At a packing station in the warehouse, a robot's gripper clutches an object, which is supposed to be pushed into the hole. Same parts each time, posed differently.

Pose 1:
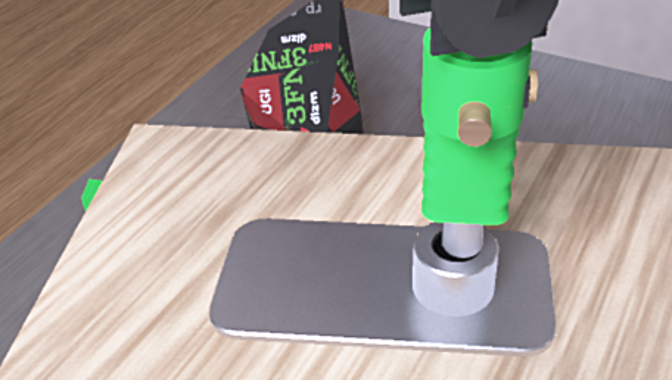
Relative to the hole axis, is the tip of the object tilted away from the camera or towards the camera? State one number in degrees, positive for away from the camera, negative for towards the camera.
0

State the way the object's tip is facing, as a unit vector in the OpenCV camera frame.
[0.00, 0.77, 0.64]

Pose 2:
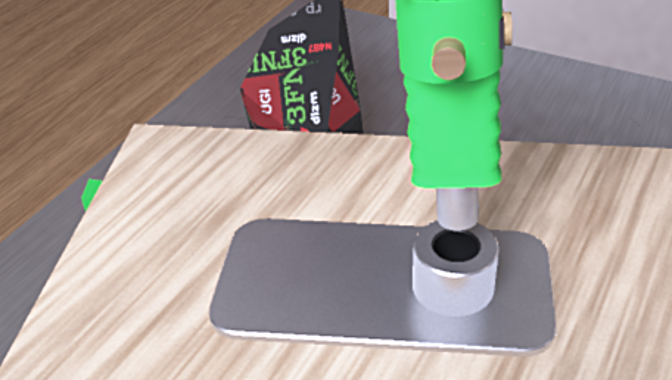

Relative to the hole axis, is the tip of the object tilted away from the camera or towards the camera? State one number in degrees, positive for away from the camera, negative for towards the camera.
-9

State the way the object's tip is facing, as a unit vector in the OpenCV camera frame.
[0.08, 0.87, 0.49]

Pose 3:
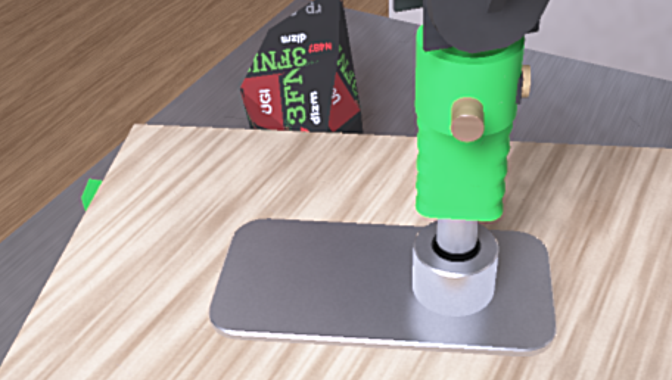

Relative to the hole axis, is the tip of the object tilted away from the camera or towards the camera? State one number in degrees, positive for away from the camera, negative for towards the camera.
0

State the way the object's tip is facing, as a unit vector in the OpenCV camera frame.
[0.00, 0.77, 0.64]

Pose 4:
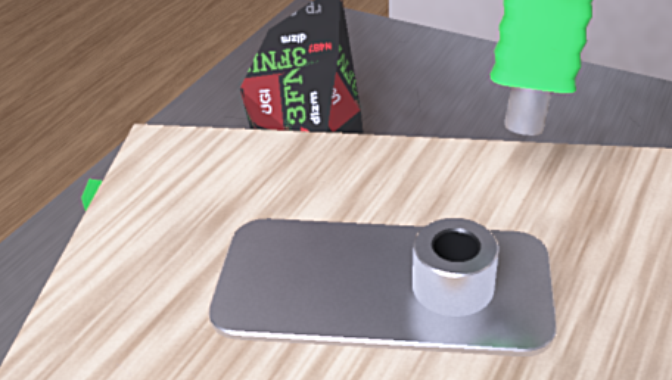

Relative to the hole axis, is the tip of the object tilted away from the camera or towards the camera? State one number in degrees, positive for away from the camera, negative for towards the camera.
-15

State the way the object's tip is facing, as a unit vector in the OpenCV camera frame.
[-0.12, 0.90, 0.42]

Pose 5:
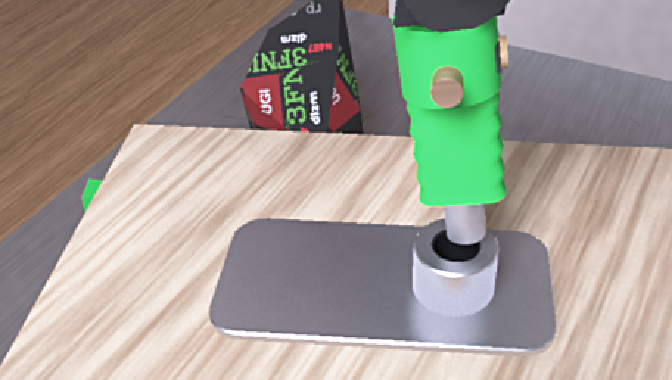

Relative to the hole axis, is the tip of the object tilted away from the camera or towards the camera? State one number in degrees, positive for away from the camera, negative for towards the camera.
-8

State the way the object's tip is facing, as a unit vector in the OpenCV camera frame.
[0.13, 0.85, 0.51]

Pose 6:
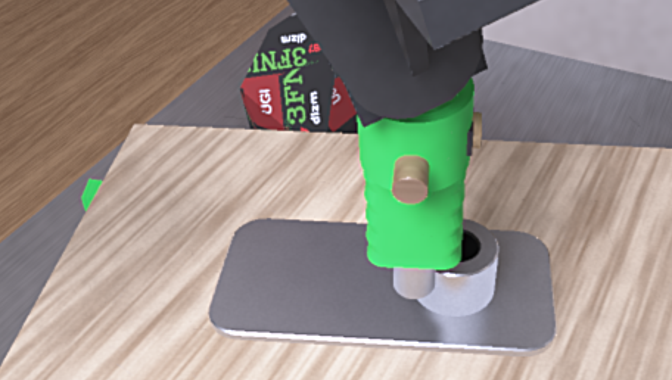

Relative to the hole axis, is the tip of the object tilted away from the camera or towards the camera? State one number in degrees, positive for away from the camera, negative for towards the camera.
4

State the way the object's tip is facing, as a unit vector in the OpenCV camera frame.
[0.01, 0.73, 0.69]
